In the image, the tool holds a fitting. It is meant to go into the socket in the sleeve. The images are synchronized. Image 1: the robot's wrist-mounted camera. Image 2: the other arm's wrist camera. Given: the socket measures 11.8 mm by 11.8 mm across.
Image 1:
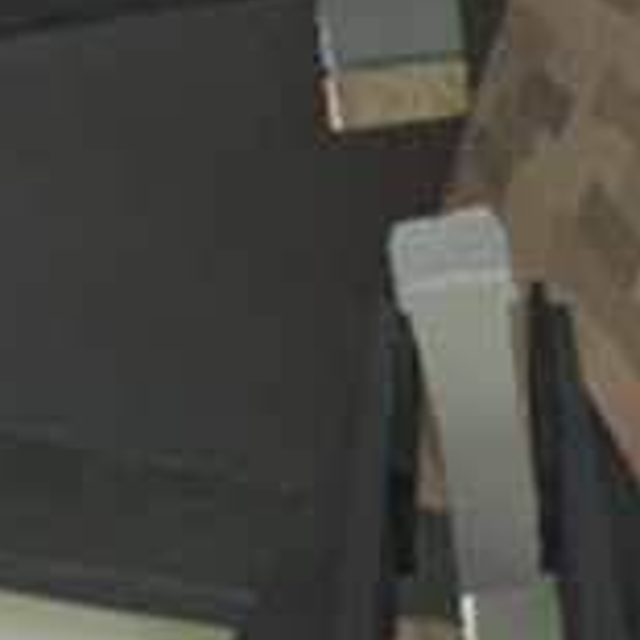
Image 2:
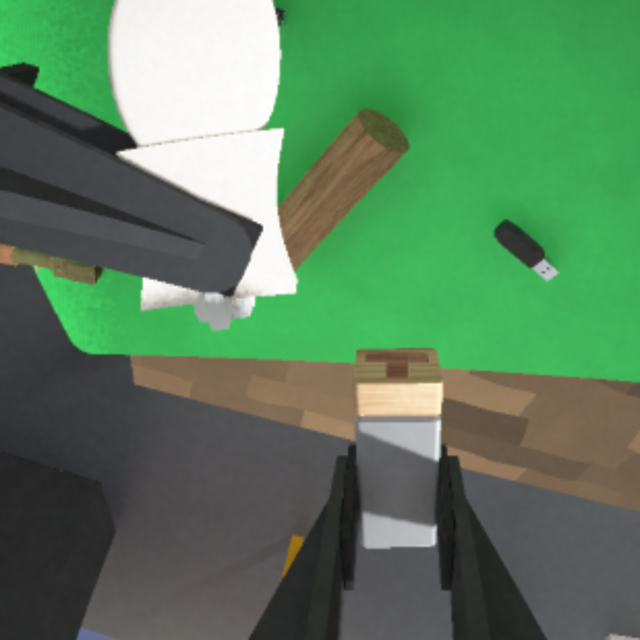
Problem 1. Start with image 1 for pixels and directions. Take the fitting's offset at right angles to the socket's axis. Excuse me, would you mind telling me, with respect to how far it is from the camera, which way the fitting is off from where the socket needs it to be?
Too near the camera
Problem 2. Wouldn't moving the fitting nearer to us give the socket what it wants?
No
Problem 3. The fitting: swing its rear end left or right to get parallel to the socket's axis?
left
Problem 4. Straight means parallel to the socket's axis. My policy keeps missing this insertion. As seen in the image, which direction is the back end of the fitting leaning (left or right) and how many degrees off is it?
Right, 3 degrees
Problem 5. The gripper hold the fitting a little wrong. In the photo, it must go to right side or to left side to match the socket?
Left side
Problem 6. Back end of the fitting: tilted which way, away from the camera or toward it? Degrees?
Toward the camera, 2°
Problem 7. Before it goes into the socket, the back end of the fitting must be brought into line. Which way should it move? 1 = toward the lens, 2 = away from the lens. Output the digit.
2
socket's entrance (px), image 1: (399, 120)
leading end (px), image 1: (442, 217)
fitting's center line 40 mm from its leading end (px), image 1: (509, 600)
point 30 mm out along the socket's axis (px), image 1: (430, 361)
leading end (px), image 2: (223, 321)
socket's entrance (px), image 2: (397, 365)
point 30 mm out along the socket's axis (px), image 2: (396, 204)
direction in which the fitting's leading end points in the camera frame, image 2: [0.04, 0.88, 0.47]
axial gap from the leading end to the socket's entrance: 9.4 mm
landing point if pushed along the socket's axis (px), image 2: (229, 368)
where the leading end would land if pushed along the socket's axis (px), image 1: (430, 122)
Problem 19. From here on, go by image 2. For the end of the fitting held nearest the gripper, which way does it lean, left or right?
left
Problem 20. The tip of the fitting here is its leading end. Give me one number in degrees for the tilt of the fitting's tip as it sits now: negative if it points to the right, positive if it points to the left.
-2°
